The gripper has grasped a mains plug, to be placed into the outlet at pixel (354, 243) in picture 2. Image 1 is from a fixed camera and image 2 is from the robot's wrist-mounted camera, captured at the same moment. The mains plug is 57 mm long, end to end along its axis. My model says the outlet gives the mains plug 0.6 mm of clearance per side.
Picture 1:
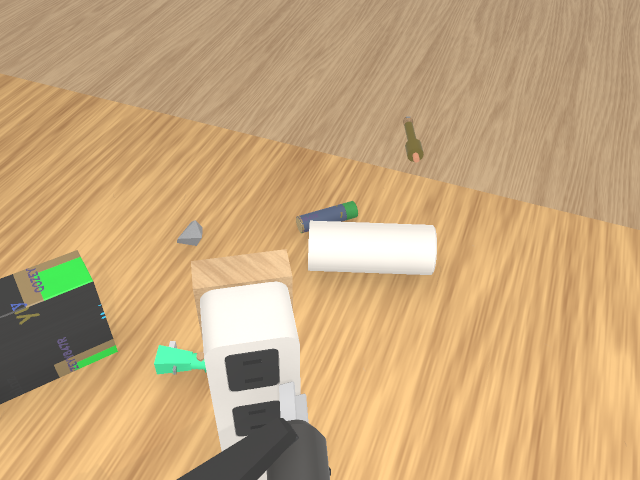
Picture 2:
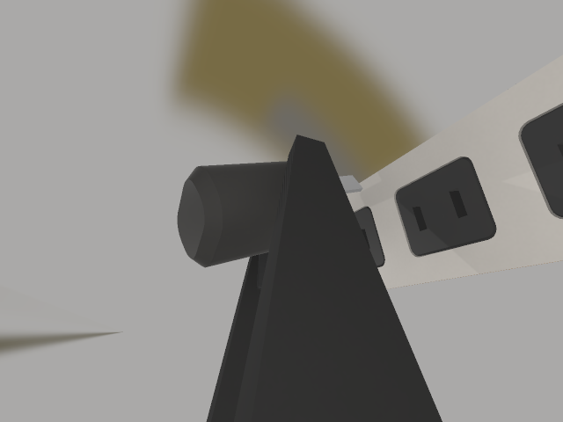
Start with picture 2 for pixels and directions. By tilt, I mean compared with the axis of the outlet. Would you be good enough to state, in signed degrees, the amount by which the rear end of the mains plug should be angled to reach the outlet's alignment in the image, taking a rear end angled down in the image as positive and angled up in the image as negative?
-4°
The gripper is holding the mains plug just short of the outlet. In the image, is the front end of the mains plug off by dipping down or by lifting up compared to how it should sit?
up
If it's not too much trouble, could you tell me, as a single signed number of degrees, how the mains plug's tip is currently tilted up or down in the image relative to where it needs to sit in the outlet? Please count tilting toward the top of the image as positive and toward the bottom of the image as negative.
+4°
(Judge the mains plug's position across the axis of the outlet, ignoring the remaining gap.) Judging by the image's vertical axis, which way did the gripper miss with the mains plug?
Up
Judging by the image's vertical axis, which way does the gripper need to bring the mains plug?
Down
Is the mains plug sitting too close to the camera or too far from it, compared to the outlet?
Too close
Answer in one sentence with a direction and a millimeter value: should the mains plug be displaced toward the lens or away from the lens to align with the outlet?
It should be displaced 6.0 mm away from the lens.
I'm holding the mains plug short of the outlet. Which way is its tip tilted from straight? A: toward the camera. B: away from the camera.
B
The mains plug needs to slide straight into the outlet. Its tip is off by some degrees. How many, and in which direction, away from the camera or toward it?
7 degrees, away from the camera.
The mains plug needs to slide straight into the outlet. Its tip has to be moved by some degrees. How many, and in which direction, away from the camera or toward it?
7 degrees, toward the camera.
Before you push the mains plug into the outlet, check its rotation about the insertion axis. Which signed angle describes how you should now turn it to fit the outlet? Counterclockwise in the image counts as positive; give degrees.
-23°
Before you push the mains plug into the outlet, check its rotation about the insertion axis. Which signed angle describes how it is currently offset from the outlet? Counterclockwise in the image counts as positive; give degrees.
+23°
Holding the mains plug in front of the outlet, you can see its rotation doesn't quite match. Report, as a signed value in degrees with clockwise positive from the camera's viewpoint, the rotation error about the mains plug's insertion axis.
-23 degrees
